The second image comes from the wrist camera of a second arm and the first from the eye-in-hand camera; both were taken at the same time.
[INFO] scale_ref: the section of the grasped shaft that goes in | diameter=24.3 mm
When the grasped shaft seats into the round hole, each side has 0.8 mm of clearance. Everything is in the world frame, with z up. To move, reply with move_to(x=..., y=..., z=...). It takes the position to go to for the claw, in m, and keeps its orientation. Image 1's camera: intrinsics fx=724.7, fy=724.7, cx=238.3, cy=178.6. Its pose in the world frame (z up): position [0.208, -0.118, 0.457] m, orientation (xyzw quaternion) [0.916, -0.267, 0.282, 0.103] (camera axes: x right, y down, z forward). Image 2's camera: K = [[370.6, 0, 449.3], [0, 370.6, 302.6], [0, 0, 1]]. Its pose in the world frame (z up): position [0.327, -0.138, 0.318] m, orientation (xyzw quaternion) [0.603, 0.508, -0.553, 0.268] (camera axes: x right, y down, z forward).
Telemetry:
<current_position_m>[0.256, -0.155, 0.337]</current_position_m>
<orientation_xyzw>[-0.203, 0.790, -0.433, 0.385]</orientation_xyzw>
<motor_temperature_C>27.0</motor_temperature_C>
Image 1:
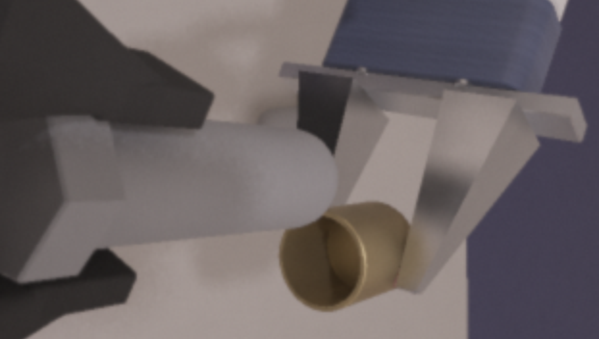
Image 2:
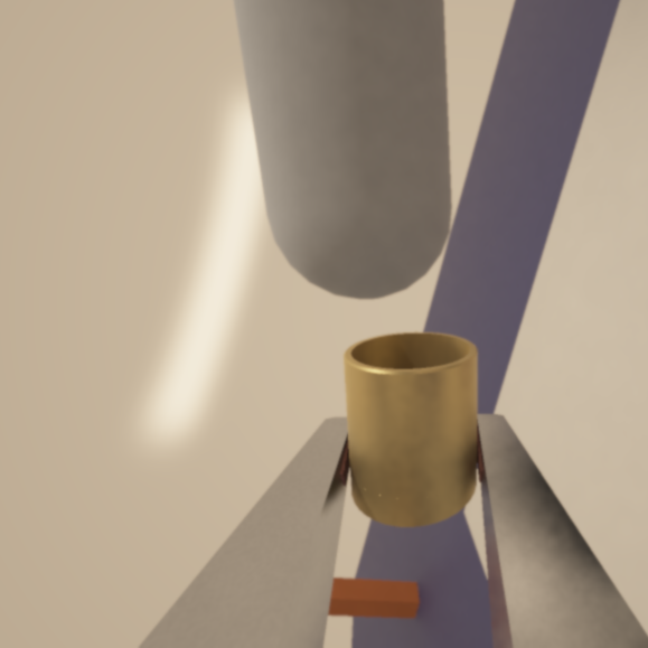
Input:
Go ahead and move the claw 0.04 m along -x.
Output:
move_to(x=0.216, y=-0.155, z=0.337)
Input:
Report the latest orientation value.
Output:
[-0.203, 0.790, -0.433, 0.385]
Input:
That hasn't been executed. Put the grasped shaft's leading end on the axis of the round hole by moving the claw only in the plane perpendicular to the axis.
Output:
move_to(x=0.242, y=-0.175, z=0.329)
